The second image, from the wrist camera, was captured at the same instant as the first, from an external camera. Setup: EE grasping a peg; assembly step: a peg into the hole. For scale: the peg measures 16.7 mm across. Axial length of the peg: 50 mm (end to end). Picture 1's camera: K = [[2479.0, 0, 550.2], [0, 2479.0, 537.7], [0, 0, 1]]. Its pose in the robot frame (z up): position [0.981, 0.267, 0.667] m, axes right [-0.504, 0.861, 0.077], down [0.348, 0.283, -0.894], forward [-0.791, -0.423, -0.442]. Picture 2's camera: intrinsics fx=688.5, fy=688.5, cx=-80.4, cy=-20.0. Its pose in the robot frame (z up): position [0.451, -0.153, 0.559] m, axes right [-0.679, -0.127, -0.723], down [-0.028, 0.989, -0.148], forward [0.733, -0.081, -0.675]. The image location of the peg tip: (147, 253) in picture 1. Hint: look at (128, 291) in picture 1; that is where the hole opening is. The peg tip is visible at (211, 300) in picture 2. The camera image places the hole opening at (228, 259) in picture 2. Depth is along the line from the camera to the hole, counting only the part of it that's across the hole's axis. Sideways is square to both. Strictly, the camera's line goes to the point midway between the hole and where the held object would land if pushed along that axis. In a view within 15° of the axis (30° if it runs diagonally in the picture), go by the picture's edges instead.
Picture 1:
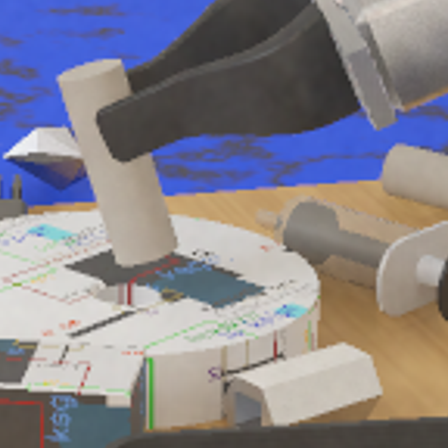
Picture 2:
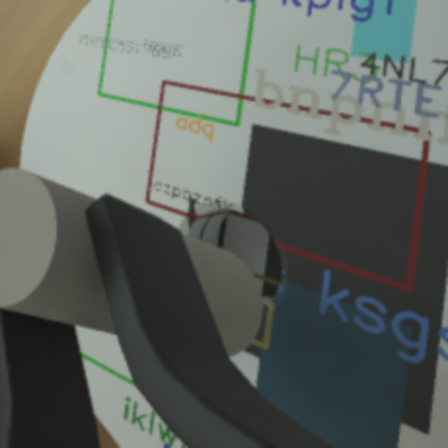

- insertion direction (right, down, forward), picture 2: [0.72, 0.15, 0.68]
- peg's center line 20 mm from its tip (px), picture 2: (140, 277)
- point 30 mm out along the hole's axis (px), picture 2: (142, 285)
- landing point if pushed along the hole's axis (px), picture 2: (239, 290)
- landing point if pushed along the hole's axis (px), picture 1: (147, 292)
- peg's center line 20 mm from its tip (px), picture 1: (124, 180)
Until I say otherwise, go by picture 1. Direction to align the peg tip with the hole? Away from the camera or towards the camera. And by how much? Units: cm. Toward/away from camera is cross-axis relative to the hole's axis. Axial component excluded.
0.10 cm away
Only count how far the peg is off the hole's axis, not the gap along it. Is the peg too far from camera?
No
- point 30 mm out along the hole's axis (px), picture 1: (128, 181)
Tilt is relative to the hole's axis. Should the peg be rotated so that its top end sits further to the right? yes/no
yes
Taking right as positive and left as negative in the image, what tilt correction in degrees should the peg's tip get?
-17°
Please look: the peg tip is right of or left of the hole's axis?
right
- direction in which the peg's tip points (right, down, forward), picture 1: [0.23, 0.88, 0.42]
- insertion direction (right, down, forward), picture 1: [-0.08, 0.89, 0.44]
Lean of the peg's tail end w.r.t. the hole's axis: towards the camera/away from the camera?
away
